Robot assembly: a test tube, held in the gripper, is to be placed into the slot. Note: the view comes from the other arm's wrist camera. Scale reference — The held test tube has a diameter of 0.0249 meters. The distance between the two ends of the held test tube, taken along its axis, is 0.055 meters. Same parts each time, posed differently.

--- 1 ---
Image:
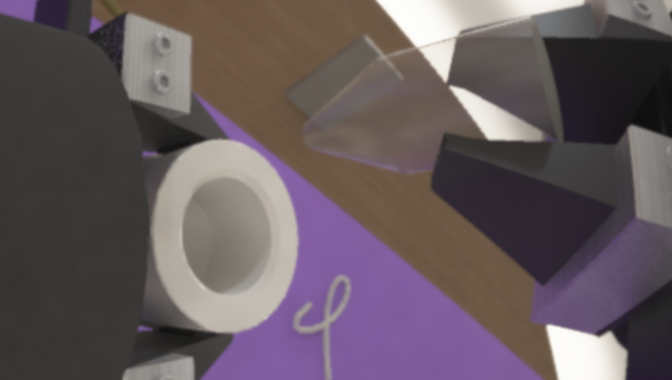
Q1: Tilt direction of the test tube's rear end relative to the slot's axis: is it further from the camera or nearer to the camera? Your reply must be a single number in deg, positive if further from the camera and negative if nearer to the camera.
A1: 4.9
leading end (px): (310, 135)
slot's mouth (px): (234, 235)
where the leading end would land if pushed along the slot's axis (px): (267, 146)
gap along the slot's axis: 13.8 mm

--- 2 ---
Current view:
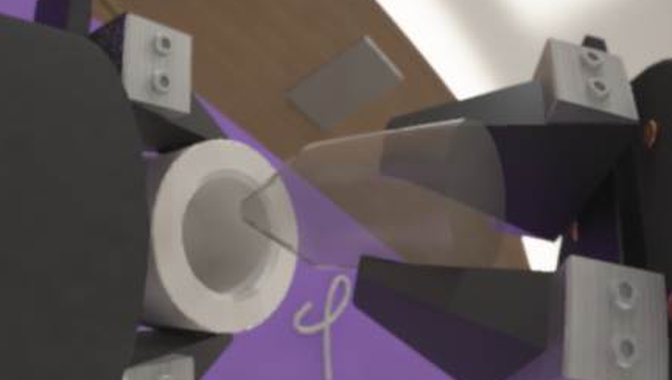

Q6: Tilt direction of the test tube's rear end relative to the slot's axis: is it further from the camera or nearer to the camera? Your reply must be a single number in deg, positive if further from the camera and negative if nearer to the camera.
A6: -2.5
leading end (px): (250, 210)
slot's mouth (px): (234, 235)
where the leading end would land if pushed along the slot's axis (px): (242, 211)
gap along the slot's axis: 2.7 mm

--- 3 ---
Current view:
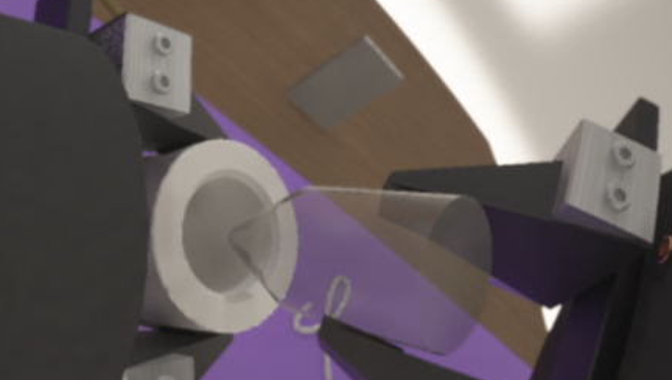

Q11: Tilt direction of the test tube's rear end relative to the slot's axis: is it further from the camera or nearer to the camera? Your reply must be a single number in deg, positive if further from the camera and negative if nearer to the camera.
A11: -5.2
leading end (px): (239, 237)
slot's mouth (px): (234, 235)
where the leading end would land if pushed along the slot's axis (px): (237, 237)
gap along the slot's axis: 0.7 mm

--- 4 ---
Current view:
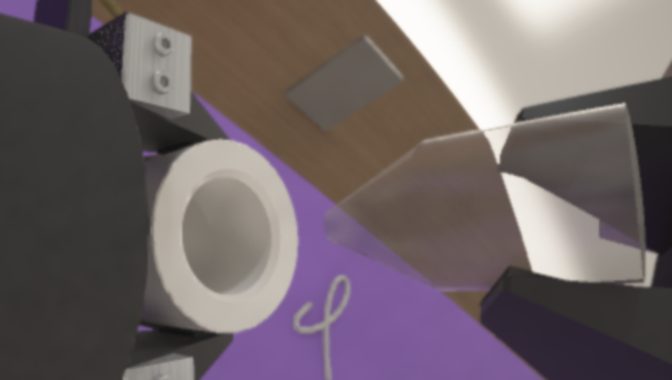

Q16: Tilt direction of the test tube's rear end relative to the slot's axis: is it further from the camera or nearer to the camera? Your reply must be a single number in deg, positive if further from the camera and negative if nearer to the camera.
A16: 0.0
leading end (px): (333, 225)
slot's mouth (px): (234, 235)
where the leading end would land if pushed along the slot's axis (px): (234, 235)
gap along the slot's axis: 28.1 mm

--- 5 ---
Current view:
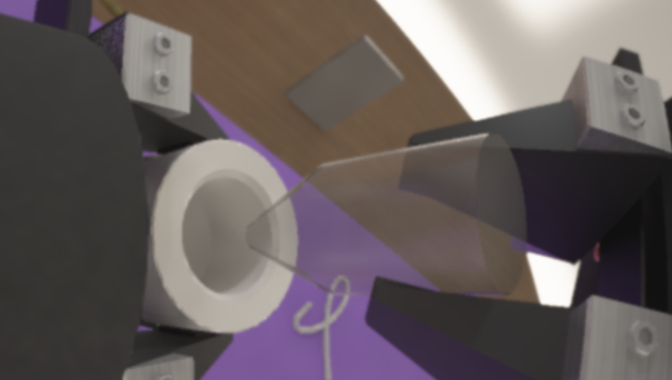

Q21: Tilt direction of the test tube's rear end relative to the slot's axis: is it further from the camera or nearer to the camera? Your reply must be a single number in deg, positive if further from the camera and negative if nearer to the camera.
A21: -0.2
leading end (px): (255, 235)
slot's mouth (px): (234, 235)
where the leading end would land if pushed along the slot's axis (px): (234, 237)
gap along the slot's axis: 6.9 mm

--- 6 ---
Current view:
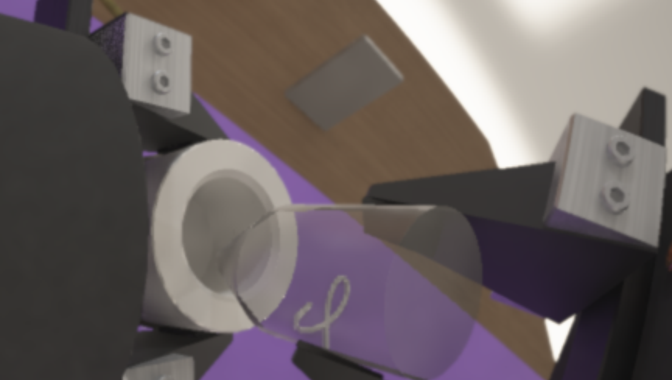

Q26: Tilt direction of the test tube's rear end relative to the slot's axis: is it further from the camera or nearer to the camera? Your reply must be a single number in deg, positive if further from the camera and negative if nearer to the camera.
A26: -8.7
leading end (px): (227, 260)
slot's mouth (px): (234, 235)
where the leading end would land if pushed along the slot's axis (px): (223, 260)
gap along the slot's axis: 1.1 mm

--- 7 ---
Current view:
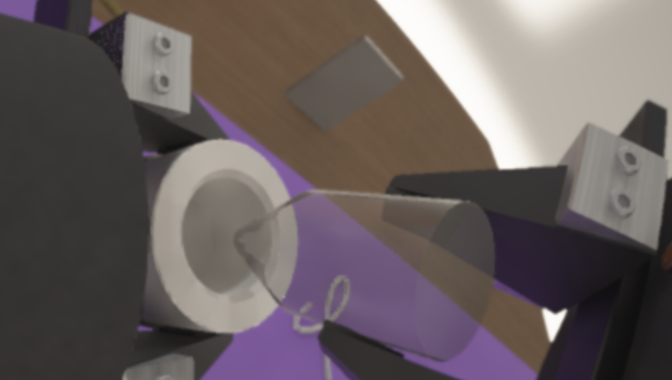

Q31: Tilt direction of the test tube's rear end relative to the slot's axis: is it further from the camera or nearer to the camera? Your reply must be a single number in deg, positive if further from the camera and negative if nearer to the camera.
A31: -6.6
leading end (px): (244, 239)
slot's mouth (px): (234, 235)
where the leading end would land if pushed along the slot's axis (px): (240, 239)
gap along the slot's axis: 1.3 mm

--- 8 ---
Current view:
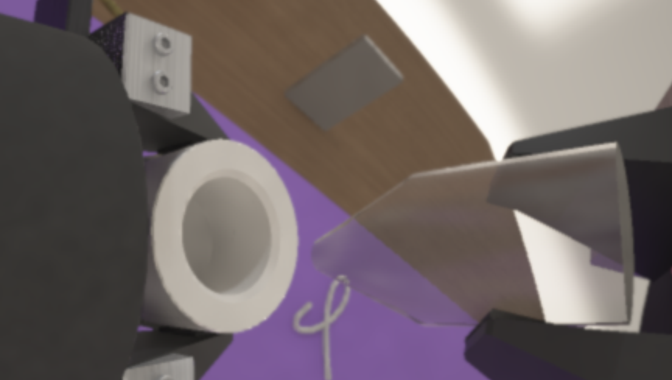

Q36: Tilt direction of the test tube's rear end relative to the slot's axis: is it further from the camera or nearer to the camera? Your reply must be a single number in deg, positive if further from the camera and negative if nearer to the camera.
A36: 0.0
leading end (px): (321, 255)
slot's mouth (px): (234, 235)
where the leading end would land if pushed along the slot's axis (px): (230, 259)
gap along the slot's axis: 26.0 mm
